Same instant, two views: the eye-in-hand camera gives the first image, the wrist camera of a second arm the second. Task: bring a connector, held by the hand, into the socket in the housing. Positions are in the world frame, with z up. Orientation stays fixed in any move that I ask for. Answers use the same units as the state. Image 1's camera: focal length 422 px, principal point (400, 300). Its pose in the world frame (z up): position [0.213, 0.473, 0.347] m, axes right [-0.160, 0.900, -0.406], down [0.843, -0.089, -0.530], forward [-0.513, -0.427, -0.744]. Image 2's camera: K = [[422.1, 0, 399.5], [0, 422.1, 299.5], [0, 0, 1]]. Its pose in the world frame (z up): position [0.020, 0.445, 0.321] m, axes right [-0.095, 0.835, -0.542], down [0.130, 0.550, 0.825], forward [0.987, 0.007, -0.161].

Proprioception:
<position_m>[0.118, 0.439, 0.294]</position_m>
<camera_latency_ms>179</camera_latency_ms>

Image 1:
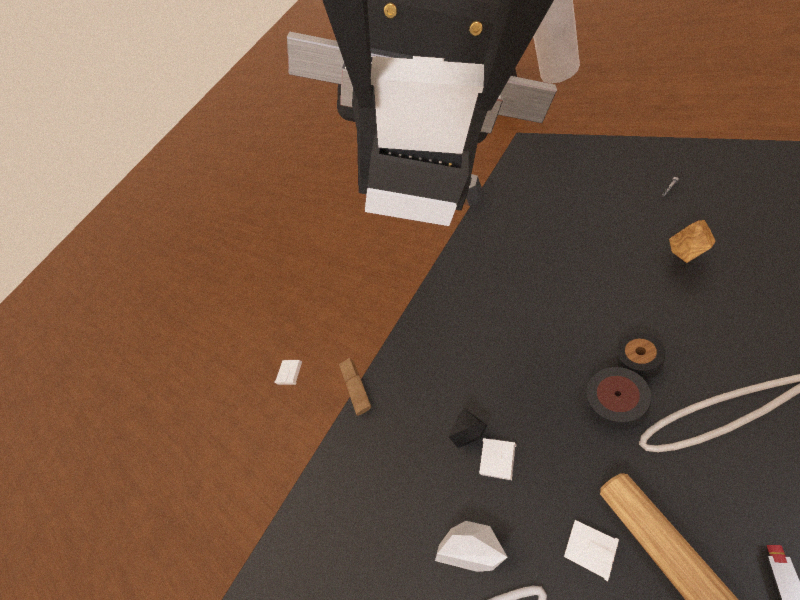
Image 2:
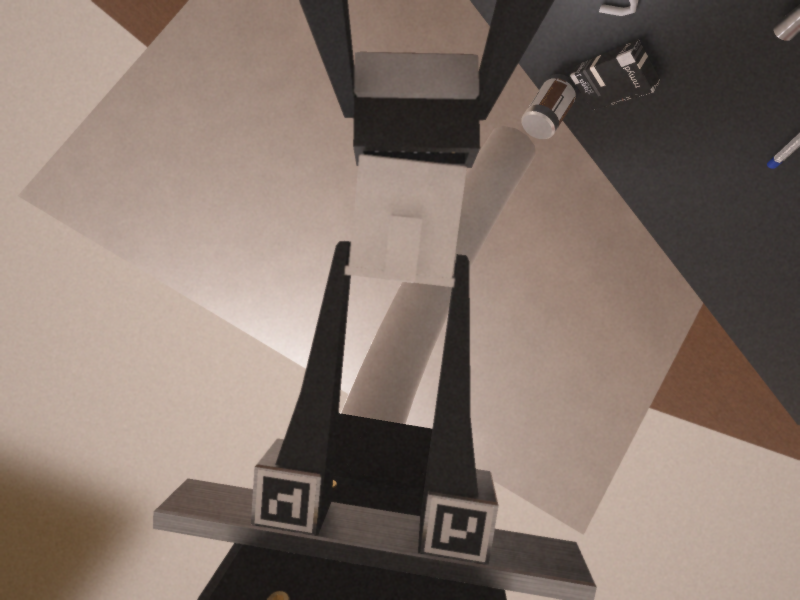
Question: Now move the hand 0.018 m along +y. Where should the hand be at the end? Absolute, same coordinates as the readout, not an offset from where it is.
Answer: [0.118, 0.457, 0.294]
